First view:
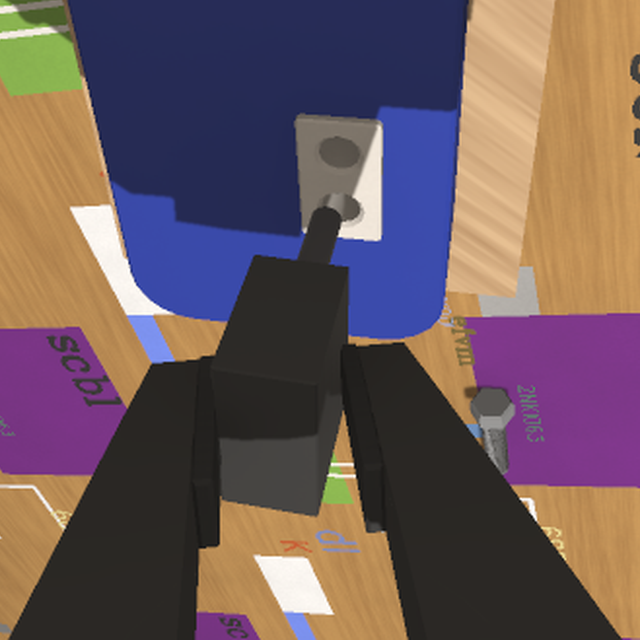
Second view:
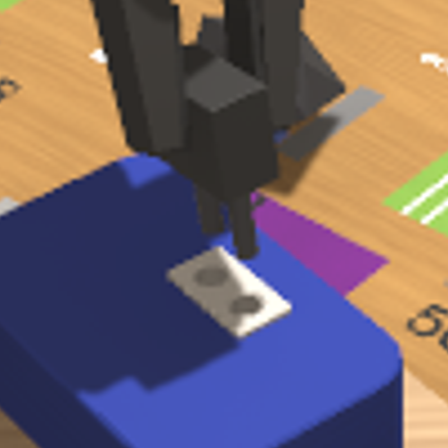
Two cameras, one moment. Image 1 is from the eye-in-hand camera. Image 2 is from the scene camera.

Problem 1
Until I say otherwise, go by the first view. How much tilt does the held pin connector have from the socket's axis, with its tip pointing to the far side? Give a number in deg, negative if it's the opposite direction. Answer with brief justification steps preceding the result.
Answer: Tip at (326, 249)
30 mm back along its center line: (282, 393)
If it were straight, that would be at (290, 412)
The difference has a component of 15.2 px to the near side
At about 4.37 px/mm, that's 15.2 / 4.37 = 3.5 mm
Its rear end leans asin(3.5 / 30) = 7° that way, so its tip points to the far side
Answer: 7

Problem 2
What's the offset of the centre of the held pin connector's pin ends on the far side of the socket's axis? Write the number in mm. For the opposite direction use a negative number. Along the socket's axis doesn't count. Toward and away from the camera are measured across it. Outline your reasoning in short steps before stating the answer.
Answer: The first view: tip at (326, 249), socket at (339, 183)
The second view: tip at (230, 241), socket at (228, 288)
Let g be the gap along the axis, d the offset away from the first view's camera, and s the offset to the right in the first view
s ≈ 0.3 mm
In the first view it looks 10.3 mm out along the axis: 0.69 g + 0.72 d = 10.3
In the second view it looks 9.3 mm out along the axis: 0.76 g - 0.59 d + 0.26 s = 9.3
Solving: g = 13.3 mm, d = 1.5 mm
Answer: 1.5

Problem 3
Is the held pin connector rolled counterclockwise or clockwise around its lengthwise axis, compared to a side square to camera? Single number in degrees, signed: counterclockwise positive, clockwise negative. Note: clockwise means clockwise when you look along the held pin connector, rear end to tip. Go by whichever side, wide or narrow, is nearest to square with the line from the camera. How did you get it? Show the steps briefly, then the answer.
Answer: Across its tip, its midline runs from (312, 248) to (340, 251)
Square to the camera, that would run from (312, 245) to (340, 254)
So it's rolled about 13° counterclockwise
Answer: 13

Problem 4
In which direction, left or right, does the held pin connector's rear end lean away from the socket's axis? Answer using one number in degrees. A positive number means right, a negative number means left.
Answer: -3
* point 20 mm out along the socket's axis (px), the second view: (223, 211)
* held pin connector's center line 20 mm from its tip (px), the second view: (215, 157)
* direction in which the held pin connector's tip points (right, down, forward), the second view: [0.13, 0.87, 0.47]
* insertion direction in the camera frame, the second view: [0.04, 0.84, 0.54]
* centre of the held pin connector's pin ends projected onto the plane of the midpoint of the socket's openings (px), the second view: (233, 292)
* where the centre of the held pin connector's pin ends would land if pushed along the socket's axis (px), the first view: (339, 191)

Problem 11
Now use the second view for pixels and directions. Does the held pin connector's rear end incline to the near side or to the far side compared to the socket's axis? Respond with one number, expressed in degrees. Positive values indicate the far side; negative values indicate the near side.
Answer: 5

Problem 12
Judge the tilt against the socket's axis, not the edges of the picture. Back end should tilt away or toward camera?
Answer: toward
